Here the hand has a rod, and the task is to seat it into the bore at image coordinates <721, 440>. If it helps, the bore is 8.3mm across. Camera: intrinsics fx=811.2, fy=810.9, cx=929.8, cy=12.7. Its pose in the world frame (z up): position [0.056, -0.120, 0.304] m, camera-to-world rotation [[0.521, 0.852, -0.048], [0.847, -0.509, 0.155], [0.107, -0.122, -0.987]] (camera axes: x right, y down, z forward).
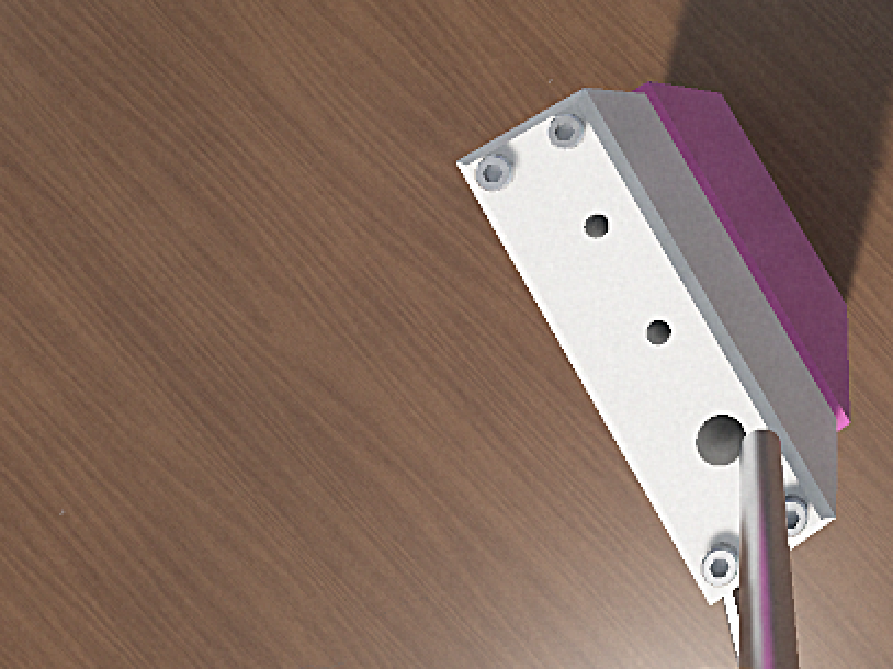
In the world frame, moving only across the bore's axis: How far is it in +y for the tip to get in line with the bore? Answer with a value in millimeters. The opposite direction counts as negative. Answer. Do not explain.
-7
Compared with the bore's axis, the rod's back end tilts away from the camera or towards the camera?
Away
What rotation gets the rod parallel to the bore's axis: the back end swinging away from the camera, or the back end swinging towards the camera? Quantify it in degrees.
8.0 deg towards
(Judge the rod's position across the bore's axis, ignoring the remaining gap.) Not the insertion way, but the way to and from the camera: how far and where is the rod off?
4 mm too close to the camera
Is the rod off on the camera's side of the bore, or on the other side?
the camera's side
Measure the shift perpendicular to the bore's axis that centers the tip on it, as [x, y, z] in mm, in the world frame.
[-2.4, -7.0, 0.0]
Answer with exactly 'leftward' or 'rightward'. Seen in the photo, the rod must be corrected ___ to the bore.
leftward
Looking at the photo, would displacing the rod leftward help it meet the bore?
Yes
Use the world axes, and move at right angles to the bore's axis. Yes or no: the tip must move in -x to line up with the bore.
Yes
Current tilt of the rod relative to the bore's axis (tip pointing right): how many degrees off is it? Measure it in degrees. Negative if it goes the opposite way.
-9.6
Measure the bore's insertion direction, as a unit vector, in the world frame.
[0.00, 0.00, -1.00]
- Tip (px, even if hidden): (760, 446)
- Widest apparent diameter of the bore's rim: 53 px
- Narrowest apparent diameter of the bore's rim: 49 px
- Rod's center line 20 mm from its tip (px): (763, 532)
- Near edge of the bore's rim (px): (728, 415)
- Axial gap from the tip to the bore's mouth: 7 mm
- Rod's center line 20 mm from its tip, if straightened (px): (745, 506)
